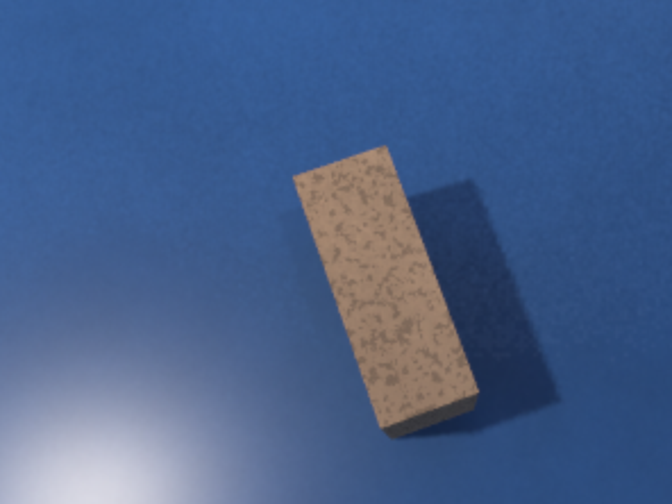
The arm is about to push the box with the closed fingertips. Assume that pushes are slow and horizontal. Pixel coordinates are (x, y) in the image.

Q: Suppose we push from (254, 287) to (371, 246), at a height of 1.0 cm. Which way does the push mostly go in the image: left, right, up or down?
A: right

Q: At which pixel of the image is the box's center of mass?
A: (388, 300)

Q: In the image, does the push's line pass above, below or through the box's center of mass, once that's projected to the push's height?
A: Above it

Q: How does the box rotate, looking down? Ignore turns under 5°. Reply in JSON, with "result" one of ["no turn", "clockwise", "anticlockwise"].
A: {"result": "clockwise"}
